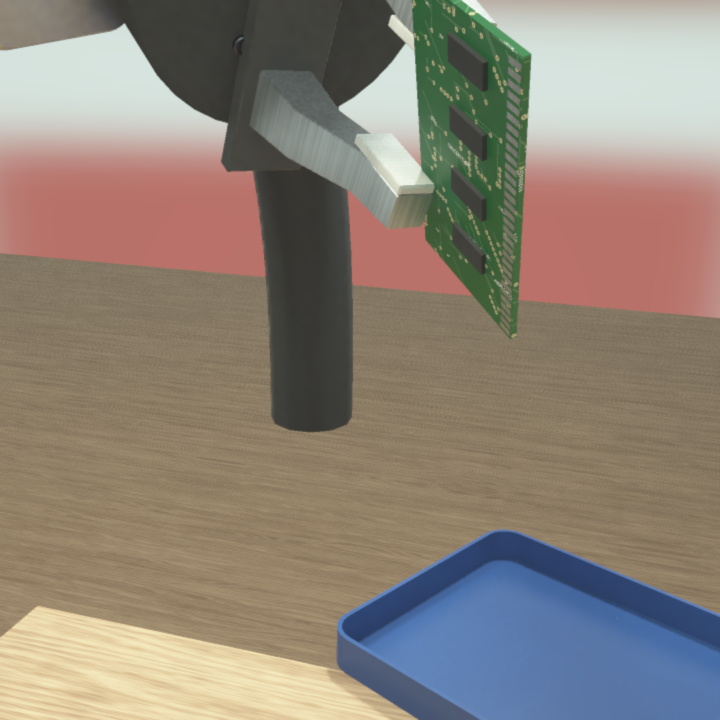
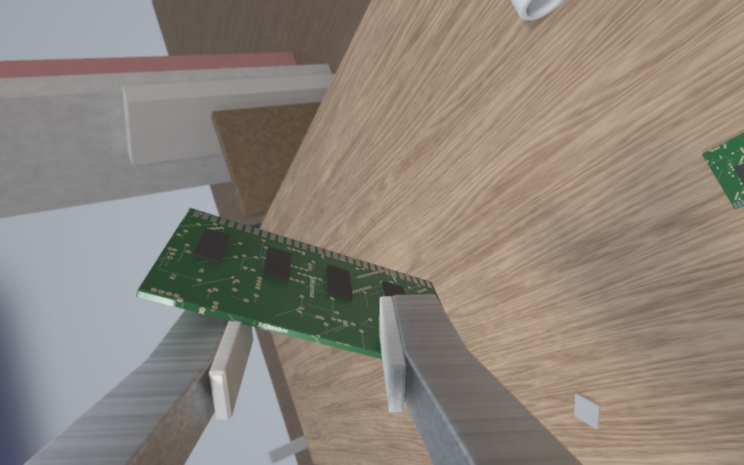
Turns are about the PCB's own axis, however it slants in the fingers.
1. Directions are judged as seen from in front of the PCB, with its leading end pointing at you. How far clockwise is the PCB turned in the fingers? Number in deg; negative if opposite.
-21.6
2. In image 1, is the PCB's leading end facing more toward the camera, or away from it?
toward
